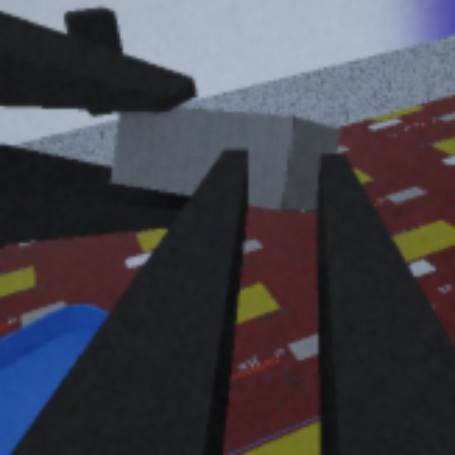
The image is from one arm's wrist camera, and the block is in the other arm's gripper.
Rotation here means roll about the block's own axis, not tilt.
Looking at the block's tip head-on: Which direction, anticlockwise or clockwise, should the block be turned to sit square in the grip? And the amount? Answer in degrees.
anticlockwise, 27°

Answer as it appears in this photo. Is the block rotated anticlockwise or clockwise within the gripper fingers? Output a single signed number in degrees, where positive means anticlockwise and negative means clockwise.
-27

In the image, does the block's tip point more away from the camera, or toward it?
toward
